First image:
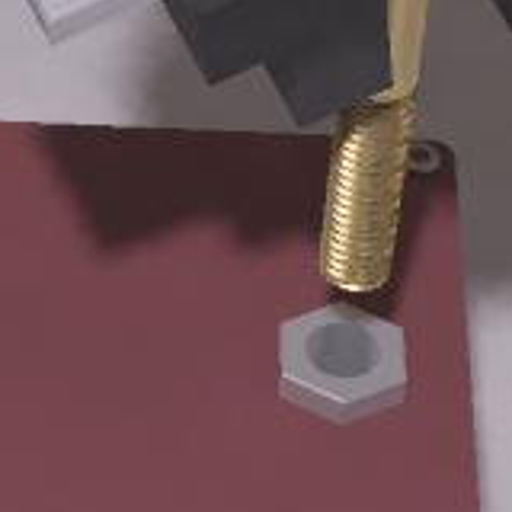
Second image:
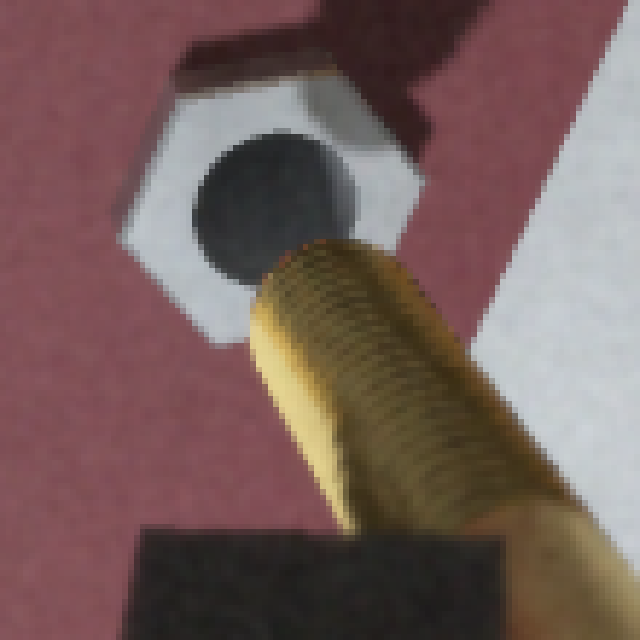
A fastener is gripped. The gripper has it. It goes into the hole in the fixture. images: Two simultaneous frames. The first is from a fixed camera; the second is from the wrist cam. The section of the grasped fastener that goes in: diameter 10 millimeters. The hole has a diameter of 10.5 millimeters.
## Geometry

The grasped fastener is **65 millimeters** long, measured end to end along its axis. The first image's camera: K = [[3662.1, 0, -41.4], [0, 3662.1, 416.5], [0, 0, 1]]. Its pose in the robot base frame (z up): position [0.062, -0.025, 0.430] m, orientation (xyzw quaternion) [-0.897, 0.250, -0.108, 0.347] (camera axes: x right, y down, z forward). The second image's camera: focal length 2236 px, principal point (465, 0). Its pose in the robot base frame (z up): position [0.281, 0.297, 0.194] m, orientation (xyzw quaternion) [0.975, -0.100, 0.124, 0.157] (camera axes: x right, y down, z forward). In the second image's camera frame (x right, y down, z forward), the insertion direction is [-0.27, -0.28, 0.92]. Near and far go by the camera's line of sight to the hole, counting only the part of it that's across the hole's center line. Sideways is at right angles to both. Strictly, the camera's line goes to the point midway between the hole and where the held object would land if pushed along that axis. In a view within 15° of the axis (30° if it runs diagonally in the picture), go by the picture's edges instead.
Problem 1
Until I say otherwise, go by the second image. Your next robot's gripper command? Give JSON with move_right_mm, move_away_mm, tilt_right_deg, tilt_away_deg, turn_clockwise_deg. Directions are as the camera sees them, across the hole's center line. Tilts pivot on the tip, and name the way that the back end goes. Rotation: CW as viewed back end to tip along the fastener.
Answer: {"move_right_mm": 0.0, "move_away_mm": 0.0, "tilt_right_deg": -2, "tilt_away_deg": 2, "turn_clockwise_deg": 0}
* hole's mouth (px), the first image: (342, 350)
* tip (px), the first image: (354, 268)
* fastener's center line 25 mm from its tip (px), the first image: (373, 125)
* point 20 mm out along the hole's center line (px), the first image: (357, 246)
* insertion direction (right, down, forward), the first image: [-0.02, 0.68, 0.74]
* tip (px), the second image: (332, 317)
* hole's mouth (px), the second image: (276, 211)
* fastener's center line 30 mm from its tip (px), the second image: (496, 572)
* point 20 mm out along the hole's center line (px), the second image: (348, 347)
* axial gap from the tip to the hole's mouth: 16.0 mm
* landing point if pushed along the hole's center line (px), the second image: (276, 211)
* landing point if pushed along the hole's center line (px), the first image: (342, 350)
